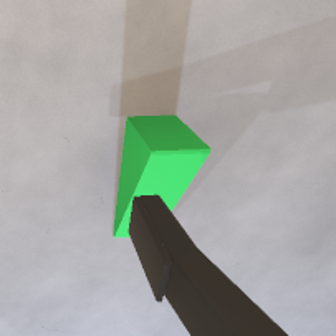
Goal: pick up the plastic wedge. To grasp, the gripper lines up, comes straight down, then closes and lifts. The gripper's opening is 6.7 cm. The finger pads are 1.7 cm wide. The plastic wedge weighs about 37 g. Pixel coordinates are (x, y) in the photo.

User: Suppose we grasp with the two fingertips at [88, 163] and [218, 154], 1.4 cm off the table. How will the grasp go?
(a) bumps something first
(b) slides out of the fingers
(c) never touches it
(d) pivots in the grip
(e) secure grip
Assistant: e
